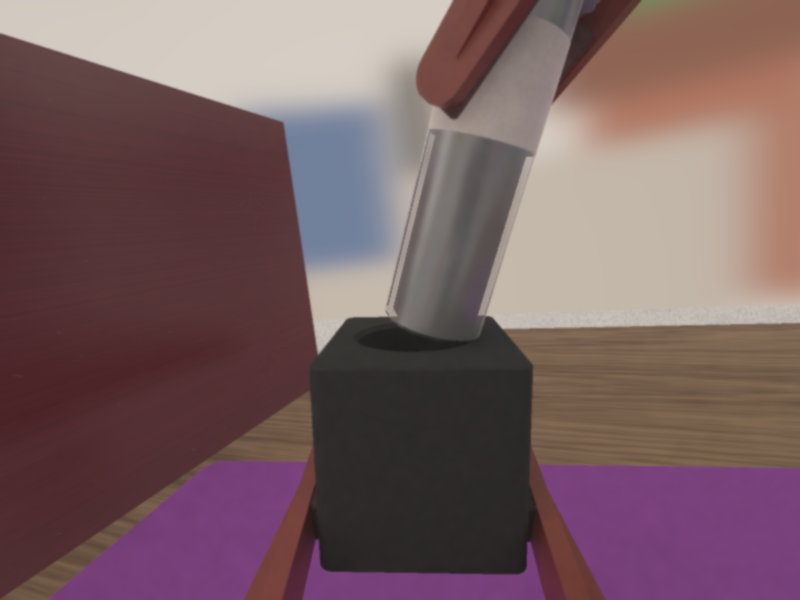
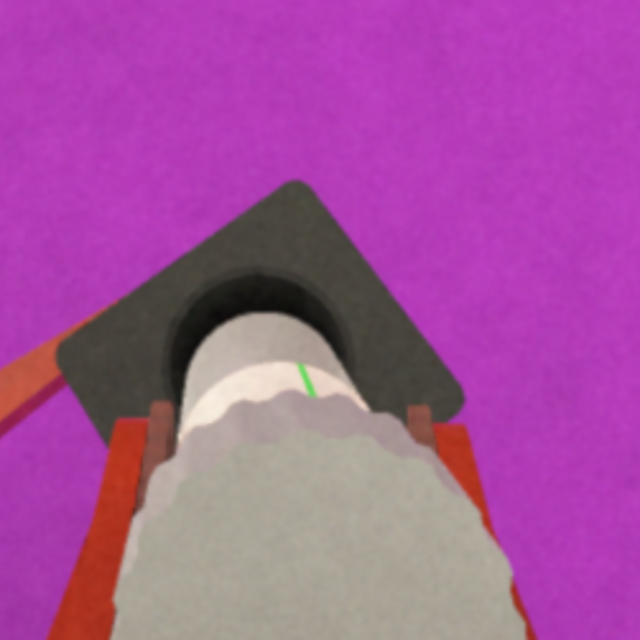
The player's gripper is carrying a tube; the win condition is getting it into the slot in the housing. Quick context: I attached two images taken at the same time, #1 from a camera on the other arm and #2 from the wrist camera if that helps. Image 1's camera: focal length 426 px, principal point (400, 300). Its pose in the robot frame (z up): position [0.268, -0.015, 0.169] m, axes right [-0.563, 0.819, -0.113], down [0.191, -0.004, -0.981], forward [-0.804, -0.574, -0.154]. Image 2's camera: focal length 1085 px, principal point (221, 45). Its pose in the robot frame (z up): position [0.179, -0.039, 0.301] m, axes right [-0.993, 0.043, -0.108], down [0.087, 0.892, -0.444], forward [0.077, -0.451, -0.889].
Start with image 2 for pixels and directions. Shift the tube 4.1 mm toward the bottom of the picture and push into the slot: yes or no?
No. That move goes the wrong way. Swing the tube's back end 3° left and 16° toward the top of the picture, pivoting on its tip. Move the tube 4.1 mm toward the top of the picture. Then slide it straight in.
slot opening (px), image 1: (414, 334)
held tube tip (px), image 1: (431, 324)
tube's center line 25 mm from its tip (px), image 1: (462, 212)
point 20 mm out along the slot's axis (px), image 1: (412, 246)
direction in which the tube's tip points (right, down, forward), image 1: [-0.23, 0.93, 0.27]
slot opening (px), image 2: (258, 363)
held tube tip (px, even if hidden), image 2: (264, 392)
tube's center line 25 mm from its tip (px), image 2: (274, 438)
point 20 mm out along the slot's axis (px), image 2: (253, 346)
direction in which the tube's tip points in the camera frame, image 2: [0.00, 0.11, 0.99]
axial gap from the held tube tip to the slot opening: 2.8 mm
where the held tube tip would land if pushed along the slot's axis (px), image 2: (265, 394)
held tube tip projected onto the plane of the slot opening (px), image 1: (431, 336)

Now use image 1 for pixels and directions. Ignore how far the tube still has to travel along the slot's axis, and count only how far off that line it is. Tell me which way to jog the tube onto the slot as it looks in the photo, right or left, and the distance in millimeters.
Left, 3.9 millimeters

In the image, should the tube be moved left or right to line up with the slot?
Left
